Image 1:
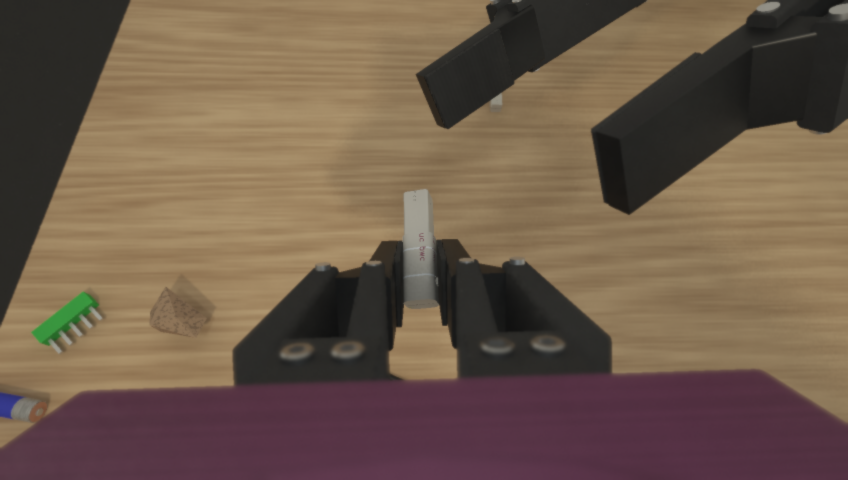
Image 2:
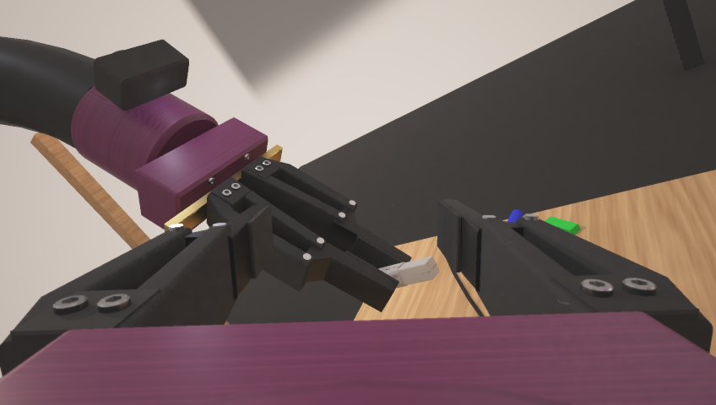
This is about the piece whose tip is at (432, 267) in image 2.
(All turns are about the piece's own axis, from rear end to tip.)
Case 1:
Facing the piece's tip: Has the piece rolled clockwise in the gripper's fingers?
yes
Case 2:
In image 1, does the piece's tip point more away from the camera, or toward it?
away
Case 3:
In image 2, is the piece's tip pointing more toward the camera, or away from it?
toward
